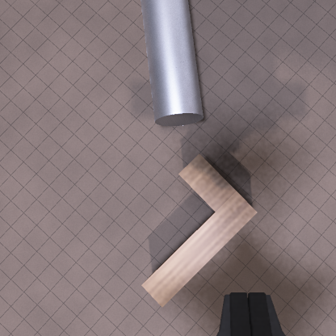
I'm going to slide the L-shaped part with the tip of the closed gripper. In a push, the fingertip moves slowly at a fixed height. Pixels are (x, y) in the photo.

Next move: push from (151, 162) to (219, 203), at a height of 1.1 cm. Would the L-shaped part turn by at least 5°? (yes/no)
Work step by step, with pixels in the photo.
In the photo, it goes mostly right.
The center of mass is at (203, 226).
The push's line passes above the center of mass.
Pushing right, above the center of mass, turns it clockwise.
Answer: yes
